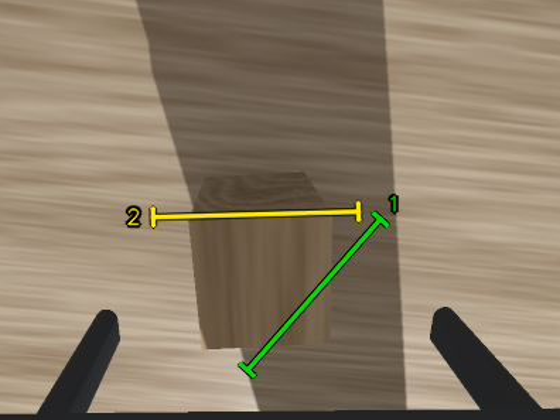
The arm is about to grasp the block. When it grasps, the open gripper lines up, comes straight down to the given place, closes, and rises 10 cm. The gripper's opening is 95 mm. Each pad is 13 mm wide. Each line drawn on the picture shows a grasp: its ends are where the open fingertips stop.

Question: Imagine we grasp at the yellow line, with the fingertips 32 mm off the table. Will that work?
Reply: Yes.
